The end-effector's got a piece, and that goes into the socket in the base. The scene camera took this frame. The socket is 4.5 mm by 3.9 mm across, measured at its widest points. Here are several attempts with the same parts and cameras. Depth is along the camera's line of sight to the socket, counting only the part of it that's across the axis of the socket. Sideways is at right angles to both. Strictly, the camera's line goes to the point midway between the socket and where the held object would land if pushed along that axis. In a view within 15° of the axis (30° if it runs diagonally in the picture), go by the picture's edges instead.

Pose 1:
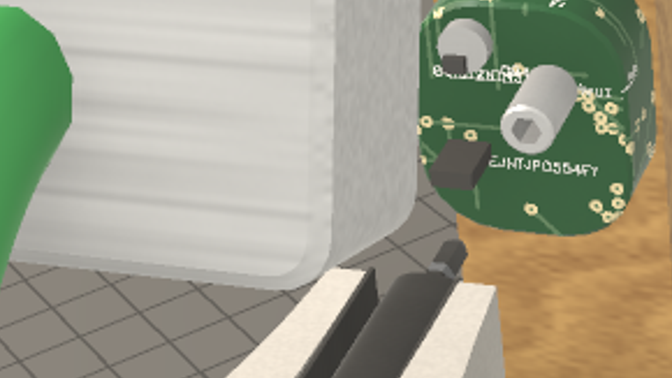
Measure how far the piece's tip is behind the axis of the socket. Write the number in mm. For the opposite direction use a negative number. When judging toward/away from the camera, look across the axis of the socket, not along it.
0.0
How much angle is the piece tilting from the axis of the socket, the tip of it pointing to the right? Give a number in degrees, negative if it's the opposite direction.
0.0
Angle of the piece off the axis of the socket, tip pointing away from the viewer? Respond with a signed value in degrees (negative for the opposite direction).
0.0
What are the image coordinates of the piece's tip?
(458,244)
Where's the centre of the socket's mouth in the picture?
(526,131)
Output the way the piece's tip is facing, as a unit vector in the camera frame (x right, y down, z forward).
[0.34, -0.47, 0.82]

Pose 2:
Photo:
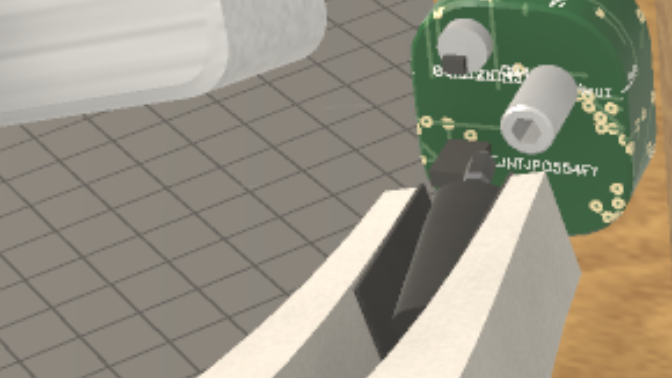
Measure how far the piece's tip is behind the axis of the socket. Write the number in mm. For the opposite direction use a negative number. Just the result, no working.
7.1
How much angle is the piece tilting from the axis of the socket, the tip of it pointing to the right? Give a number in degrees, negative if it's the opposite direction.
-7.8
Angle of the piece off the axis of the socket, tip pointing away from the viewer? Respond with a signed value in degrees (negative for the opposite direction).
4.5
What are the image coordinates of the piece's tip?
(484,156)
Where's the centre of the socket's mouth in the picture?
(526,131)
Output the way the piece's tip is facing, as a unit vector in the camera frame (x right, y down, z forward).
[0.19, -0.47, 0.86]

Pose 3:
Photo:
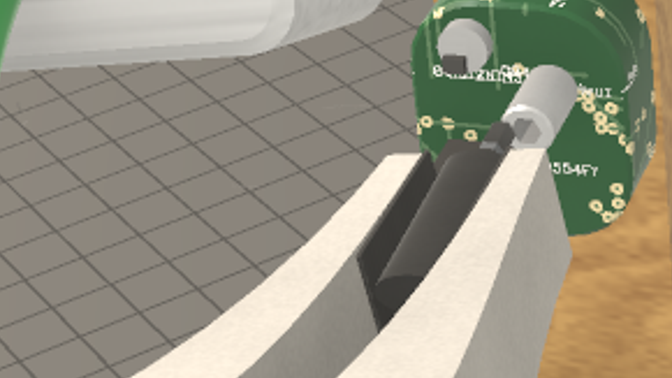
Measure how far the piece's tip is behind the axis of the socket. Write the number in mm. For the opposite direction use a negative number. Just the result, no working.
-4.2
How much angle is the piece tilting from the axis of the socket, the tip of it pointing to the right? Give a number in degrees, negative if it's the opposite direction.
-2.0
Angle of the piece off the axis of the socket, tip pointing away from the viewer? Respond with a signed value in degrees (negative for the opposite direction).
1.4
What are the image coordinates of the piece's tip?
(505,126)
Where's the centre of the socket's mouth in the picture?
(526,131)
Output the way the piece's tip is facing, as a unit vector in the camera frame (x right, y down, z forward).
[0.30, -0.47, 0.83]

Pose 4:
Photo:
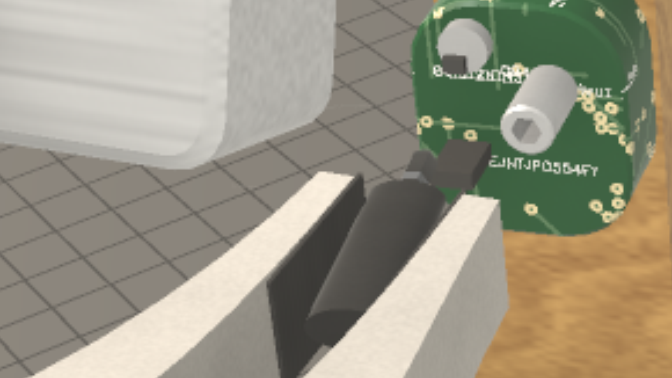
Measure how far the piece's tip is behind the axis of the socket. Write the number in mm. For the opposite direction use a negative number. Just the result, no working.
-1.1
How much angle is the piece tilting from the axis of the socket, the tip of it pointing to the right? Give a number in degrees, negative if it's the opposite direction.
-4.8
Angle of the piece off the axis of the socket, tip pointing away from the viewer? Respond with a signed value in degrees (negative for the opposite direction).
3.7
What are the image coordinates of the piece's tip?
(426,155)
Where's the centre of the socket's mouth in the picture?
(526,131)
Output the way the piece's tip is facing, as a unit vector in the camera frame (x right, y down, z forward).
[0.24, -0.46, 0.85]

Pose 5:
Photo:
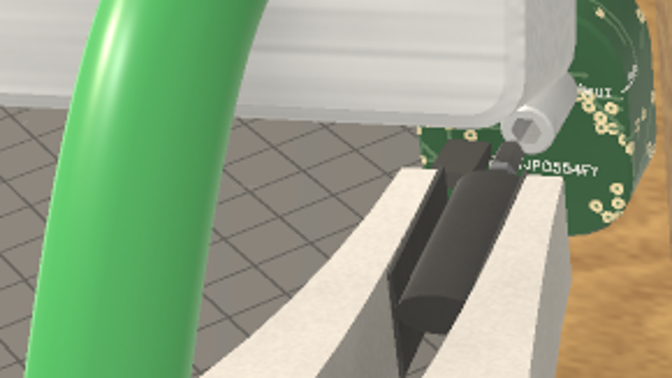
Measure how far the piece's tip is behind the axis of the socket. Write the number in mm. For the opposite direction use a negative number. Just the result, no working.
1.0
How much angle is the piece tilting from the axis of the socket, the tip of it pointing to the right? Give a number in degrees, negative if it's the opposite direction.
-3.6
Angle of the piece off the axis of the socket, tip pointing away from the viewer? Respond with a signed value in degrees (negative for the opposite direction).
2.1
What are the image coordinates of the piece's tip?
(514,145)
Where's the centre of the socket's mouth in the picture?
(526,131)
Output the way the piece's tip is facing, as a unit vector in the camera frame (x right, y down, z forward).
[0.27, -0.47, 0.84]

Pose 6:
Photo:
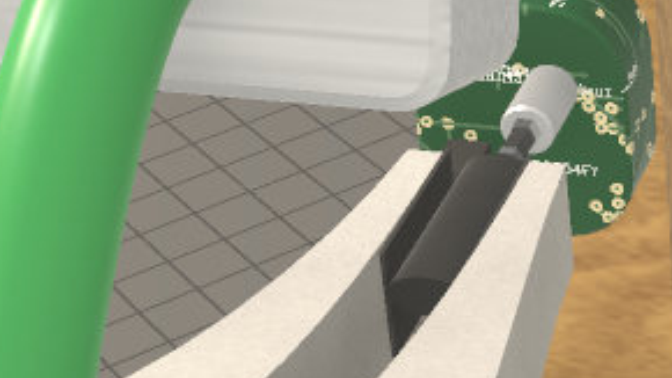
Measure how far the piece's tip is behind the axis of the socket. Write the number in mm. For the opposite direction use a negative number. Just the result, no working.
-0.1
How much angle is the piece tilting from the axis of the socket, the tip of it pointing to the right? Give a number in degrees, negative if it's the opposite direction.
-0.2
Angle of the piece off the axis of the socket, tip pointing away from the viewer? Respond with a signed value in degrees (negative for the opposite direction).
-0.2
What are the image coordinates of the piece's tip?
(526,131)
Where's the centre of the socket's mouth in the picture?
(526,131)
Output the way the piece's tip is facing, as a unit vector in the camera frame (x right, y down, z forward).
[0.34, -0.47, 0.82]

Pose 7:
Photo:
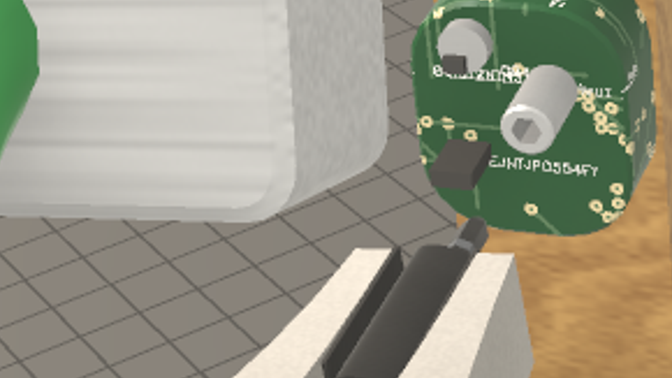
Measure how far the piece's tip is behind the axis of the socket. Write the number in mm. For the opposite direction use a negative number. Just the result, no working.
-0.8
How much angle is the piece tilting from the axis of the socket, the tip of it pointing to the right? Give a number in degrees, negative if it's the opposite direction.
-0.1
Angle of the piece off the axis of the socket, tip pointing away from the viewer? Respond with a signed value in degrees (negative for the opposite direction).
1.2
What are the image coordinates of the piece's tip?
(479,222)
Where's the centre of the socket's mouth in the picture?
(526,131)
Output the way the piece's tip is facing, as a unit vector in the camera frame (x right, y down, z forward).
[0.33, -0.45, 0.83]
